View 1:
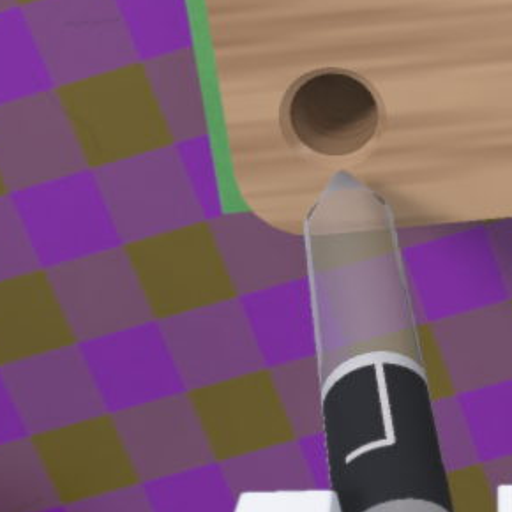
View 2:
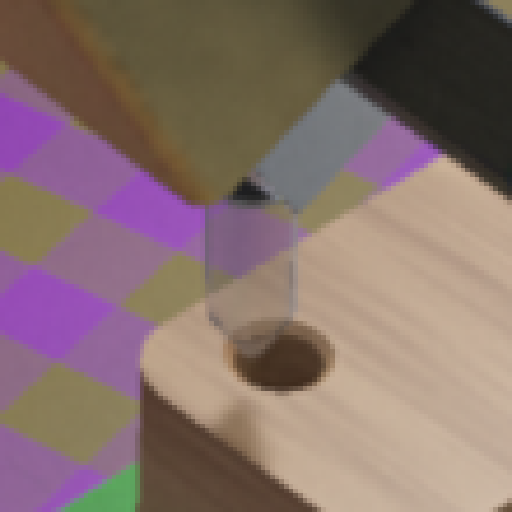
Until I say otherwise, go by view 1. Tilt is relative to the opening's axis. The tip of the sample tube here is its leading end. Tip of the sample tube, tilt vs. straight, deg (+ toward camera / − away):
8°
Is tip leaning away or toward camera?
toward
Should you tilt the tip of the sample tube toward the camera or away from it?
away
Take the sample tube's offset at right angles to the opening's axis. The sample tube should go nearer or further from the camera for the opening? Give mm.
Nearer, 4.6 mm.
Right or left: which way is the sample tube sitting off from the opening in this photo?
right
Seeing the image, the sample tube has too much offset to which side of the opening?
The right
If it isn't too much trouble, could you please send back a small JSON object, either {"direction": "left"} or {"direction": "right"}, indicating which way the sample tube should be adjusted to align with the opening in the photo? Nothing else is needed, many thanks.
{"direction": "left"}
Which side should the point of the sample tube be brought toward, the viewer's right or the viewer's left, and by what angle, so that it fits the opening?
The viewer's right, 14°
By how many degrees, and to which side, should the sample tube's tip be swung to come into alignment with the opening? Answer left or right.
14 degrees, right
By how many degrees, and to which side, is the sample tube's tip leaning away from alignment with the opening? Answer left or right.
14 degrees, left
